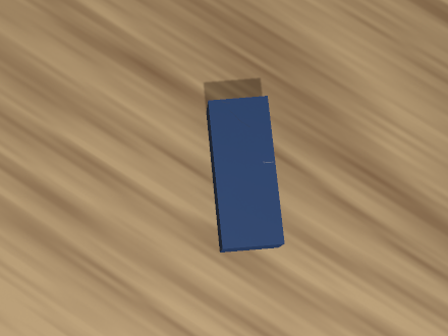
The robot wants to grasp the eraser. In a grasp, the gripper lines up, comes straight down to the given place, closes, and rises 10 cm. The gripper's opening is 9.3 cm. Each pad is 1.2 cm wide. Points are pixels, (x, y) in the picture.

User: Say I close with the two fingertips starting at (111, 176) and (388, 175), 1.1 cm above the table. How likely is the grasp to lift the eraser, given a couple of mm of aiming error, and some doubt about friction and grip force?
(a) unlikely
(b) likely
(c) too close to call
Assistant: c
